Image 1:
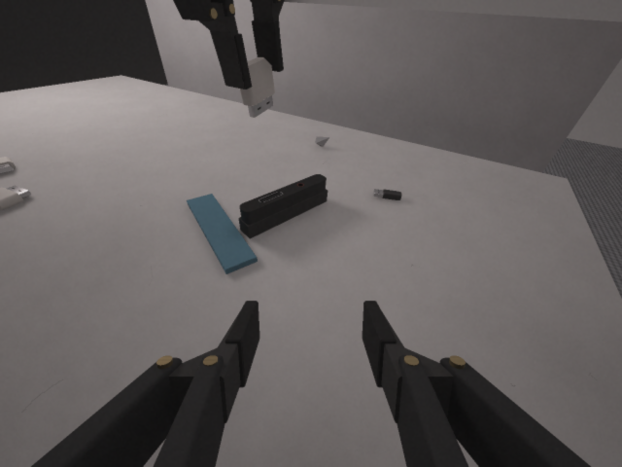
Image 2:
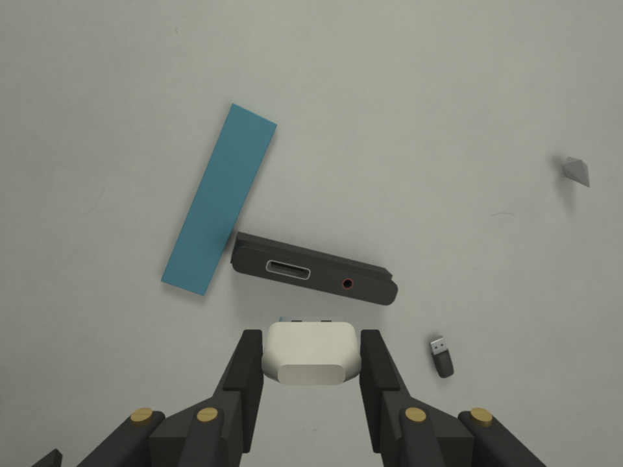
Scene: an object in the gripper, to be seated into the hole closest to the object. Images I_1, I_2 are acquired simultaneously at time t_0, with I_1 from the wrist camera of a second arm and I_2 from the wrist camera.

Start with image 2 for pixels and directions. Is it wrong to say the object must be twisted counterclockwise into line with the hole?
Yes
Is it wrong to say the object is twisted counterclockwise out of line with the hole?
No
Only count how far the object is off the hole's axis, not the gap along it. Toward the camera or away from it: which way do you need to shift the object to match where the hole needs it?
Away
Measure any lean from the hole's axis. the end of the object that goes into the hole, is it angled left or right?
right
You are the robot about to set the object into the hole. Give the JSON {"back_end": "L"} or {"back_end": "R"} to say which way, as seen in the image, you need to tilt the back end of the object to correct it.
{"back_end": "R"}
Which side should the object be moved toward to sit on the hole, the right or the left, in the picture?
left
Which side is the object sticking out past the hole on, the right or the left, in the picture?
right
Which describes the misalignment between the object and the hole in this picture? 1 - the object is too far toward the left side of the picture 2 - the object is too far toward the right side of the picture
2
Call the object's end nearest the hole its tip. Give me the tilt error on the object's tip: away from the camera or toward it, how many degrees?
Away from the camera, 3°
